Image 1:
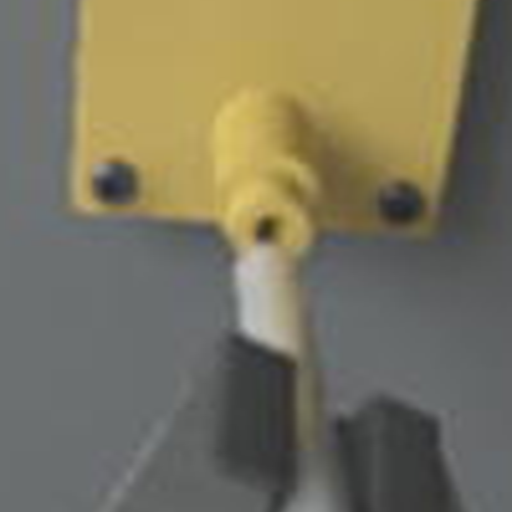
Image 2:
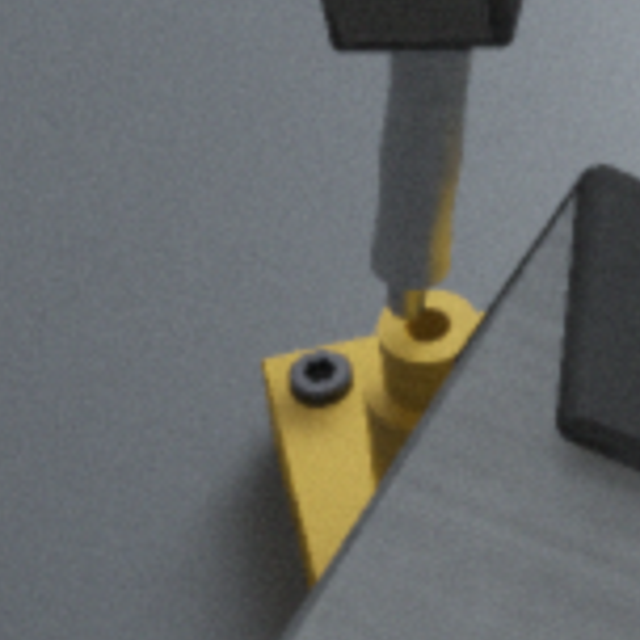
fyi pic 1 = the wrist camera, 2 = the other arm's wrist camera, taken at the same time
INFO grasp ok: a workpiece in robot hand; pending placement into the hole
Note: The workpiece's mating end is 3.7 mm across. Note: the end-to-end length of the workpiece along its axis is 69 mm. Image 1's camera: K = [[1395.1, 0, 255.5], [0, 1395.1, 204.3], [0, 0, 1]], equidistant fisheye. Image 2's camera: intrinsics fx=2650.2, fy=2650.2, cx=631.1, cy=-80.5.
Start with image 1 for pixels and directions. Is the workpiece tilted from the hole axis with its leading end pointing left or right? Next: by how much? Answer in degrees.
2 degrees left

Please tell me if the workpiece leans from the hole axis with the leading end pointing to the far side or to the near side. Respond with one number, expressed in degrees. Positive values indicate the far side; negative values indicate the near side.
8

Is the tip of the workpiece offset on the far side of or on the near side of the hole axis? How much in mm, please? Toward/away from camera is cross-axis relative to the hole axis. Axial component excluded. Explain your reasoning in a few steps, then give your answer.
Image 1: leading end at (264, 253), hole at (271, 232)
Image 2: leading end at (405, 308), hole at (427, 325)
Let g be the gap along the axis, d the offset away from image 1's camera, and s the offset to the right in image 1
s ≈ -1.1 mm
In image 1 it looks 2.5 mm out along the axis: 0.51 g + 0.86 d + 0.01 s = 2.5
In image 2 it looks 1.7 mm out along the axis: 0.7 g - 0.23 d - 0.68 s = 1.7
Solving: g = 1.9 mm, d = 1.8 mm
Answer: 1.8 mm to the far side

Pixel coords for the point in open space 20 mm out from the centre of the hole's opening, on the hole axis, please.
(279, 329)

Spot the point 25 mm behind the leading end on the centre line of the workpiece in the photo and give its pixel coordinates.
(281, 354)

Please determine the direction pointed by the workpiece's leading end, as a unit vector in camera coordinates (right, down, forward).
[-0.07, -0.37, 0.93]

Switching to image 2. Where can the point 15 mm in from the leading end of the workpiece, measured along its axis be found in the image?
(417, 188)

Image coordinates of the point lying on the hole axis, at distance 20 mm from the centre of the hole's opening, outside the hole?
(413, 166)

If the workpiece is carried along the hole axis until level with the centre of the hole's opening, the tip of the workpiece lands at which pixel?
(406, 323)

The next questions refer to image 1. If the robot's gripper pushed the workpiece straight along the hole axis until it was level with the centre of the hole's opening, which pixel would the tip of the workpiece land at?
(263, 244)

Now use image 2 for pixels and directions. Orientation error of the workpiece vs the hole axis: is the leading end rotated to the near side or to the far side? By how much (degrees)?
0 degrees

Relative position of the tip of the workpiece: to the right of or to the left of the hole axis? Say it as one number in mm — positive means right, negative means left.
-1.9

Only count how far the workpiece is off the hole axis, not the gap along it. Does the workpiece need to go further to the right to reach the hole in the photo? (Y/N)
Y
